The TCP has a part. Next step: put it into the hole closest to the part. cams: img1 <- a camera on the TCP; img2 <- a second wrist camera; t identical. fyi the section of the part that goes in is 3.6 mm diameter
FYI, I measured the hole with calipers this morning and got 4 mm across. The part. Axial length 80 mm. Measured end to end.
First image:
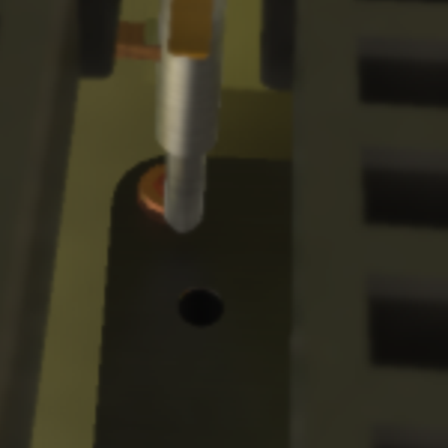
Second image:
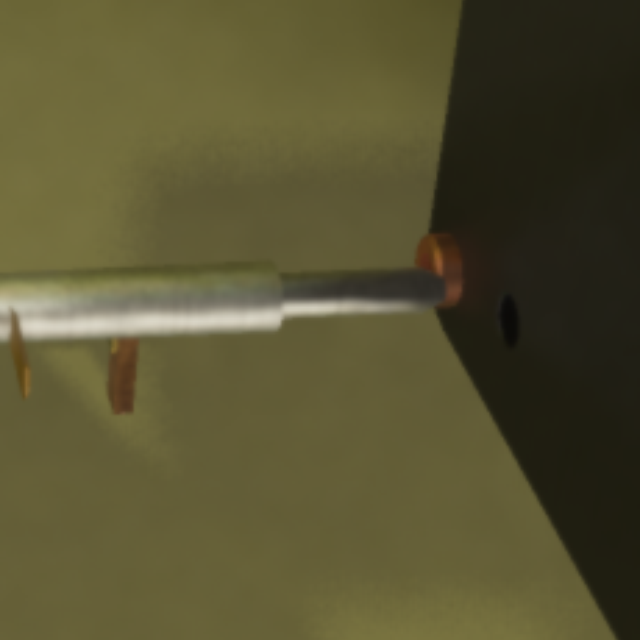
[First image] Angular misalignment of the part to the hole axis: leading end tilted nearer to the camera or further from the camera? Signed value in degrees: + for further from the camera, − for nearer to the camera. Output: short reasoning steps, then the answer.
If it were straight, the part would be seen about 40° from end-on
It's seen about 38° from end-on
Its tail end leans 40 - 38 = 2° nearer to the camera, so its leading end points further from the camera
So: 2
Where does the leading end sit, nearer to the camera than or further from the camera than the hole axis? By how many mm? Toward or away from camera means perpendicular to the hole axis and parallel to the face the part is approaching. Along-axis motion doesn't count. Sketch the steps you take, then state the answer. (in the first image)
The first image: leading end at (182, 223), hole at (200, 306)
The second image: leading end at (441, 288), hole at (507, 320)
Let g be the gap along the axis, d the offset away from the first image's camera, and s the offset to the right in the first image
s ≈ -1.9 mm
In the first image it looks 7.1 mm out along the axis: 0.61 g + 0.79 d + 0.01 s = 7.1
In the second image it looks 4.4 mm out along the axis: 0.94 g + 0.27 d - 0.19 s = 4.4
Solving: g = 2.2 mm, d = 7.3 mm
So: Further, 7.3 mm
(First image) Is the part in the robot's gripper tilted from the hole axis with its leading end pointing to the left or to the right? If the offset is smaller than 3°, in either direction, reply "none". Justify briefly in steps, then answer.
Leading end at (182, 223)
20 mm back along its center line: (189, 75)
If it were straight, that would be at (186, 68)
The difference has a component of 3.4 px to the right
At about 11.5 px/mm, that's 3.4 / 11.5 = 0.3 mm
Its tail end leans asin(0.3 / 20) = 1° that way, so its leading end points to the left
So: none
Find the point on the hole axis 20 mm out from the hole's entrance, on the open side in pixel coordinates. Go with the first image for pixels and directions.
(205, 152)
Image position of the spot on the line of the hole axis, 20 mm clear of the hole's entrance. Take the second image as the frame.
(224, 329)
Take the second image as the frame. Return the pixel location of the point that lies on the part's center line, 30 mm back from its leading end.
(48, 305)
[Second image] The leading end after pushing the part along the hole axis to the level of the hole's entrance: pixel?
(471, 287)
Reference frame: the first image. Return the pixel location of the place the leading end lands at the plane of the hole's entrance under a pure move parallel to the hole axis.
(182, 239)
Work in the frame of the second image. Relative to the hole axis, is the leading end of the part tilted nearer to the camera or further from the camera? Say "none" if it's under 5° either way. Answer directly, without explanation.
none
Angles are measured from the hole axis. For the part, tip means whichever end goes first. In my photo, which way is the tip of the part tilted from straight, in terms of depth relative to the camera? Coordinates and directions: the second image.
Away from the camera
